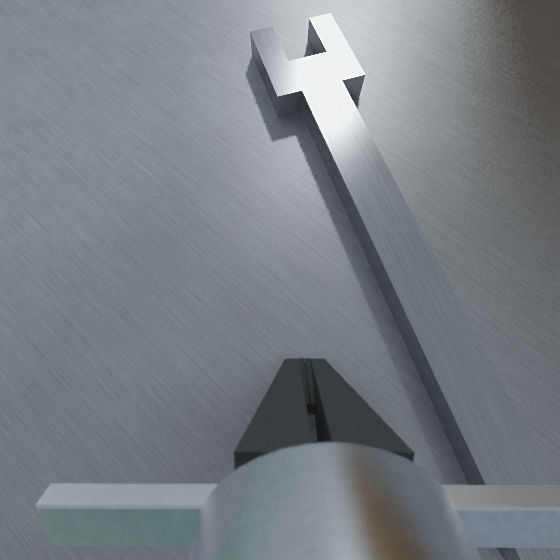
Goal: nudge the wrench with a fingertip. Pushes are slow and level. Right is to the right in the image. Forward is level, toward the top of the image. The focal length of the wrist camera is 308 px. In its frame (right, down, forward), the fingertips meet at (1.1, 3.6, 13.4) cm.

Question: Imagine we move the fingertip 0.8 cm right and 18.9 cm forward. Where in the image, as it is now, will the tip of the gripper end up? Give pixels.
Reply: (309, 52)

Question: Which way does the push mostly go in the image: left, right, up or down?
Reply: up

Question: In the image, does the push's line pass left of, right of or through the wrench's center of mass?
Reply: Left of it

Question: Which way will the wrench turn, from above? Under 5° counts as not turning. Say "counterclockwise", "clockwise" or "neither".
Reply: clockwise
